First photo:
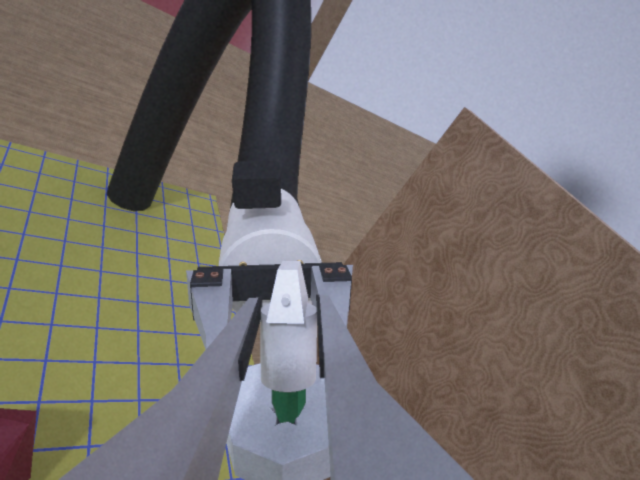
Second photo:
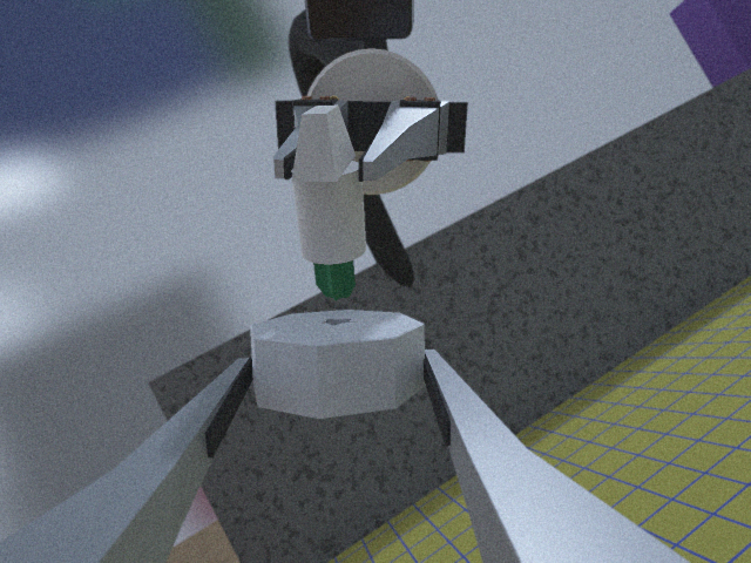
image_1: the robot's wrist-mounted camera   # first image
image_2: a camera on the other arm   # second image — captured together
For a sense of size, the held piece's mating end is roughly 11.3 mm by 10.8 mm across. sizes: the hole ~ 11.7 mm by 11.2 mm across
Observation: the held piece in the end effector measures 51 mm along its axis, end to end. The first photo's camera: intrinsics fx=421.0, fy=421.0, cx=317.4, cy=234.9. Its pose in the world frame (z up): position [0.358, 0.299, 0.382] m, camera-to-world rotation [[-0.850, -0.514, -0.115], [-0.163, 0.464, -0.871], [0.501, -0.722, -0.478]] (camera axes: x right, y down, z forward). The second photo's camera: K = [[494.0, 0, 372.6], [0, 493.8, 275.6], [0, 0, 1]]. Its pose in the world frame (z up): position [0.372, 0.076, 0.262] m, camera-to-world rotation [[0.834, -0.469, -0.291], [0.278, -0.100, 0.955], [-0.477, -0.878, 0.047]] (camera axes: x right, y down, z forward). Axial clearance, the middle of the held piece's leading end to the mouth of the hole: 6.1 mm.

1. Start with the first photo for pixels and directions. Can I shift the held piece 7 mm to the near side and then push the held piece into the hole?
No. That move goes the wrong way. Swing the held piece's tail end 21 degrees to the near side, pivoting on its tip. Turn it 3 degrees counterclockwise, as seen from its tail end. Shift the held piece 7 mm to the far side. Then push it straight in.
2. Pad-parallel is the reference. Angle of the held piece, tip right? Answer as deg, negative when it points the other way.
-3
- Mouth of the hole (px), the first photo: (286, 412)
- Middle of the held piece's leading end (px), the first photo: (287, 418)
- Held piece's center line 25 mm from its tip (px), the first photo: (288, 345)
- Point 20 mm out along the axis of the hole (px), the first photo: (286, 370)
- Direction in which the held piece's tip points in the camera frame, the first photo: [-0.02, 0.99, 0.13]
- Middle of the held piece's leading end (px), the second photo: (338, 295)
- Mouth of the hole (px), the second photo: (337, 320)
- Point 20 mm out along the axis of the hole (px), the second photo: (334, 247)
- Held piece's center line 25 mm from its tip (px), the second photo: (330, 212)
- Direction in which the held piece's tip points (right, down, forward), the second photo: [0.05, 0.90, 0.44]
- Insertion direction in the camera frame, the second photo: [0.03, 1.00, 0.10]
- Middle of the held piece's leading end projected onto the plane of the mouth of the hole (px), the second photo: (338, 316)
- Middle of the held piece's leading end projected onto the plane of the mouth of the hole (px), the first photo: (287, 430)
